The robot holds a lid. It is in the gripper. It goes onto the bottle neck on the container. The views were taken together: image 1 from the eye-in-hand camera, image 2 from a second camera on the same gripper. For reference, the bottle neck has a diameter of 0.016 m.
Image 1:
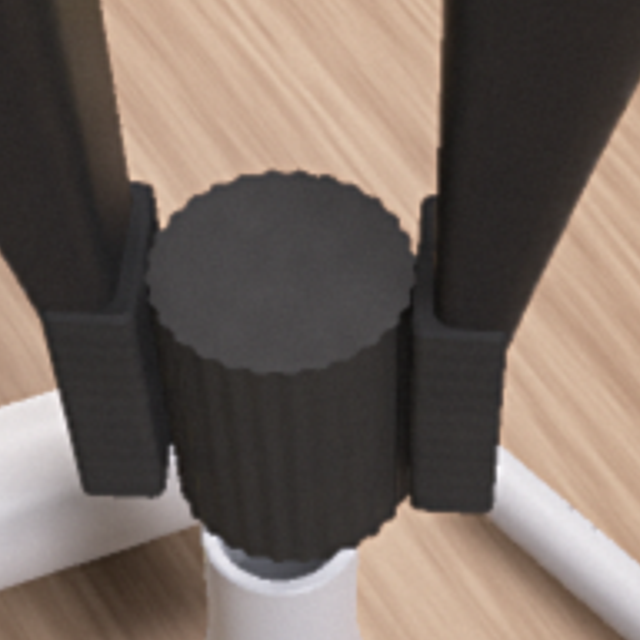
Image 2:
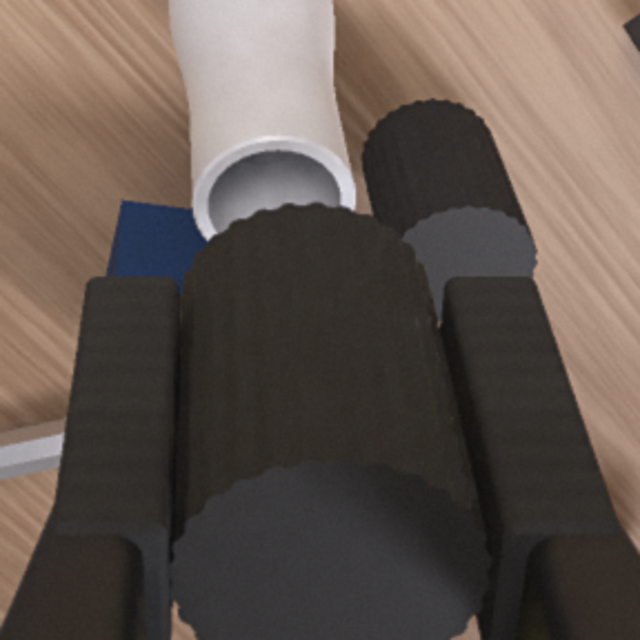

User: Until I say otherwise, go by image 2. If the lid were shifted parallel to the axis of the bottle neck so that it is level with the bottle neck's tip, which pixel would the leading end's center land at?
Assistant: [292, 212]
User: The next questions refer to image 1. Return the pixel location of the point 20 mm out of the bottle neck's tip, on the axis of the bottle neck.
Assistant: [276, 400]
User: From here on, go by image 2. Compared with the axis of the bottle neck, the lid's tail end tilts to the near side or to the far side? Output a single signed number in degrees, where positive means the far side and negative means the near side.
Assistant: -2.4
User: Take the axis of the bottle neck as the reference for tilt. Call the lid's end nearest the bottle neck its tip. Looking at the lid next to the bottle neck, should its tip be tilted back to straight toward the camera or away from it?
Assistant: Its tip should be tilted back toward the camera.
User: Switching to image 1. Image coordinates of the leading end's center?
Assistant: [295, 465]
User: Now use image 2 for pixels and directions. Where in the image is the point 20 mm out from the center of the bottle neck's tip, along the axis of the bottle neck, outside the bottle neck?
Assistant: [295, 371]
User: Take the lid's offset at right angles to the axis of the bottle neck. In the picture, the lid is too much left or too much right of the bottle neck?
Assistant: Too much right
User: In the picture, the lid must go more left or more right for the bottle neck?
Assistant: More left
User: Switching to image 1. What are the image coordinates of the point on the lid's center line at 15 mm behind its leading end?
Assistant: [287, 356]
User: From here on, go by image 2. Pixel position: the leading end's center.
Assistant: [304, 304]
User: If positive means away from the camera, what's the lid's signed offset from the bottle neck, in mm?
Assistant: +1 mm
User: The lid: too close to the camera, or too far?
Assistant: Too far
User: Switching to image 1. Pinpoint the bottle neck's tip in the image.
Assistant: [280, 525]
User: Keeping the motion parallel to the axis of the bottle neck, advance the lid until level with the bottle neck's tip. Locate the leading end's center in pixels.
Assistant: [296, 535]
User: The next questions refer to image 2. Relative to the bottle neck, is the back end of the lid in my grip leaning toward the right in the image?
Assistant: No
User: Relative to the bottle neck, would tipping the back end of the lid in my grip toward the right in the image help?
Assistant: Yes
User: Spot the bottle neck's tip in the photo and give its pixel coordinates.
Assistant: [274, 204]
